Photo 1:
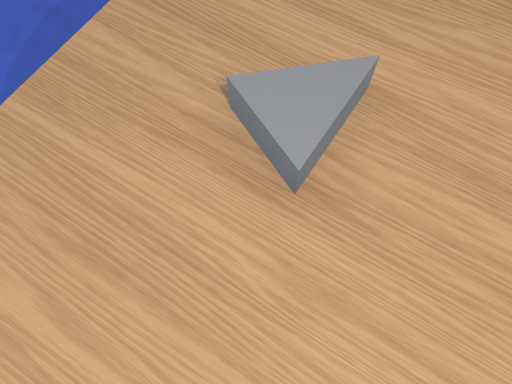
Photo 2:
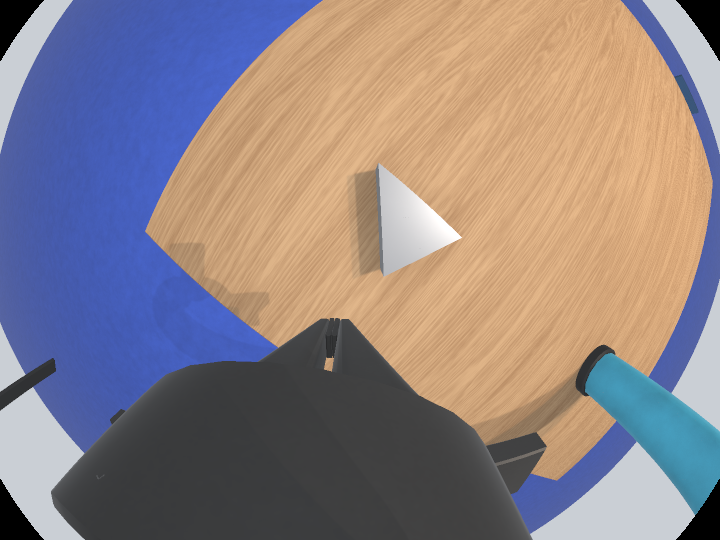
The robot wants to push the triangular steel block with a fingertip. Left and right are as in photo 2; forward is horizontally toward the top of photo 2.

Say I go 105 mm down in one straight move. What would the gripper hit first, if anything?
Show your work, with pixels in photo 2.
Path of the gripper's tip: (335, 328) to (344, 278)
Height above the table: 128 mm to 23 mm
Nothing is in the way.
Answer: Nothing
